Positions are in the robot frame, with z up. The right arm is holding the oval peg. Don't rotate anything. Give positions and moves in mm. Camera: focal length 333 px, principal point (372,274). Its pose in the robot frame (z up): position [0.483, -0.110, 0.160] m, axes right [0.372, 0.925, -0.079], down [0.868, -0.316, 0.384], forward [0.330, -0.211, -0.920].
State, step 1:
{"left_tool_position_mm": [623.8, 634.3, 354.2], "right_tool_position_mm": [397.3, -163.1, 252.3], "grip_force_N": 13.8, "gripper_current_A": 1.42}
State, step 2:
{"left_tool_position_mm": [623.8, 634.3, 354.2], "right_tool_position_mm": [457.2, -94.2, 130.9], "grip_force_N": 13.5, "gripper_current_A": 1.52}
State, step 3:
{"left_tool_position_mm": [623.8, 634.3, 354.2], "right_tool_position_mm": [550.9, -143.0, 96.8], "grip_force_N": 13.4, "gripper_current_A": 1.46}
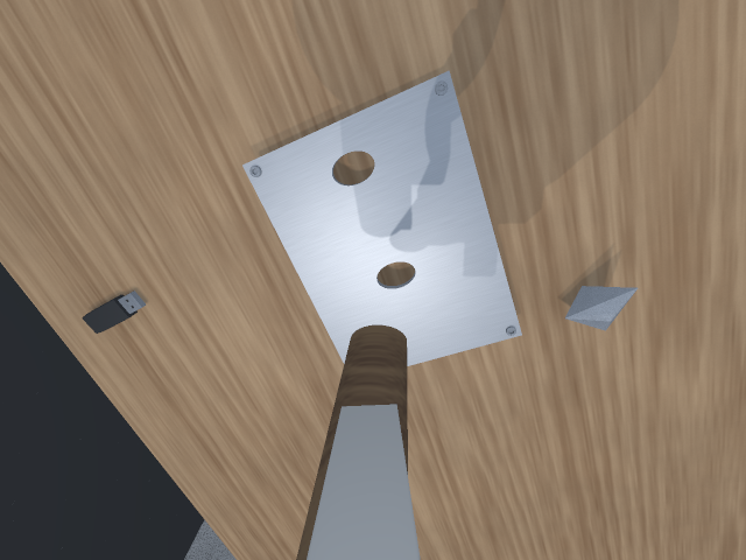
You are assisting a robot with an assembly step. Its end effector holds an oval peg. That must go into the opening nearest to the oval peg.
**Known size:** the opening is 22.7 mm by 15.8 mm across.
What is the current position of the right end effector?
[550.9, -143.0, 96.8]
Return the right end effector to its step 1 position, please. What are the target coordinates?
[397.3, -163.1, 252.3]
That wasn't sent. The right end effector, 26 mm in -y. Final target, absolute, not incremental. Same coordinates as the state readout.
[550.9, -169.0, 96.8]
